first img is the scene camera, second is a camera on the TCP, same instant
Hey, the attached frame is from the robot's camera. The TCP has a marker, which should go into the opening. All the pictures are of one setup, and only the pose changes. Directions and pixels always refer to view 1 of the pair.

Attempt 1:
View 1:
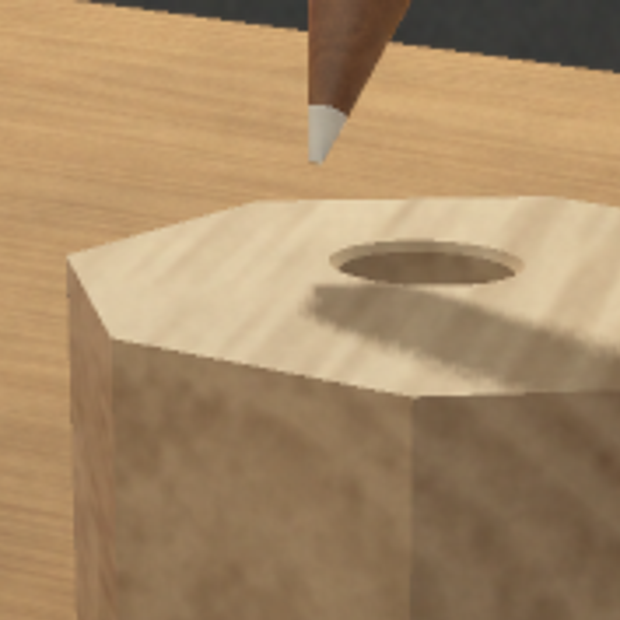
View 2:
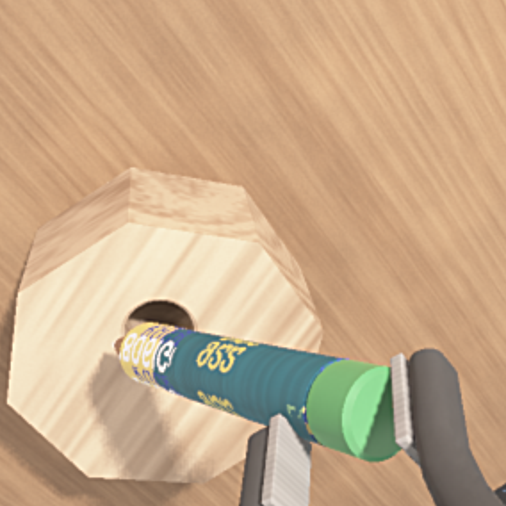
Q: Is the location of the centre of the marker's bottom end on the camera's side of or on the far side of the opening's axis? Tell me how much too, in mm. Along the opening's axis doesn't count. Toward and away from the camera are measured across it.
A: camera's side, 1.4 mm

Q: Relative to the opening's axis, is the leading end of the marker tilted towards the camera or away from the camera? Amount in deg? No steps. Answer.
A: towards, 30.6°
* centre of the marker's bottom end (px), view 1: [314, 163]
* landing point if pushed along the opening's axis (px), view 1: [314, 262]

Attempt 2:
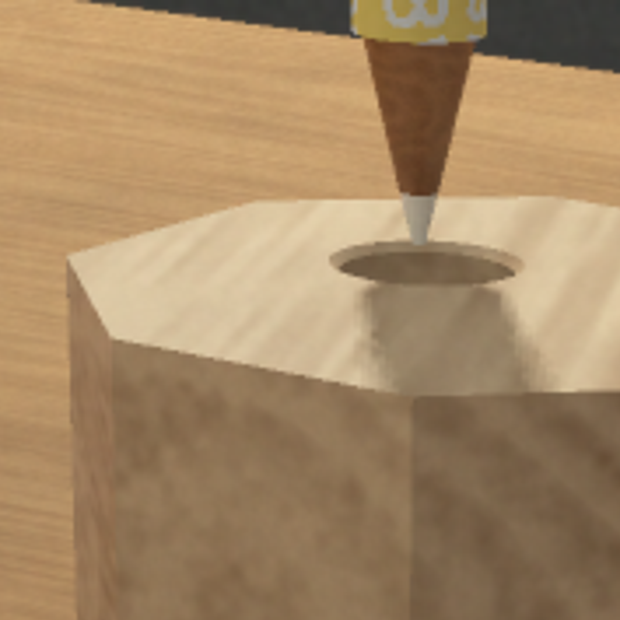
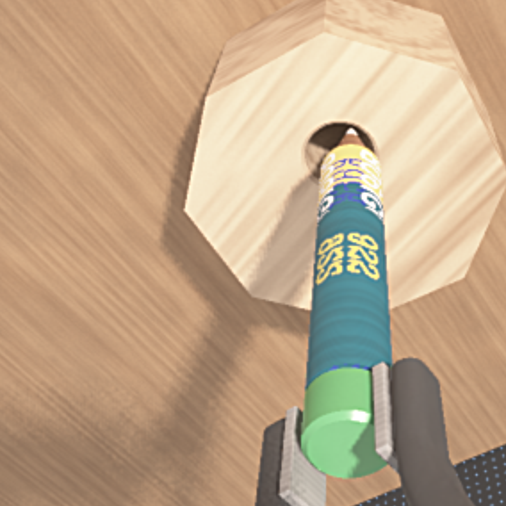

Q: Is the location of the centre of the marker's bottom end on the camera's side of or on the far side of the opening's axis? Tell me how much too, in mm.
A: far side, 8.6 mm

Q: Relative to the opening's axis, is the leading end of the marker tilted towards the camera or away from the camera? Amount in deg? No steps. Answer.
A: towards, 0.4°
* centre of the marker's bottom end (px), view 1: [418, 243]
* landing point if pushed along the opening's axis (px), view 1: [418, 245]
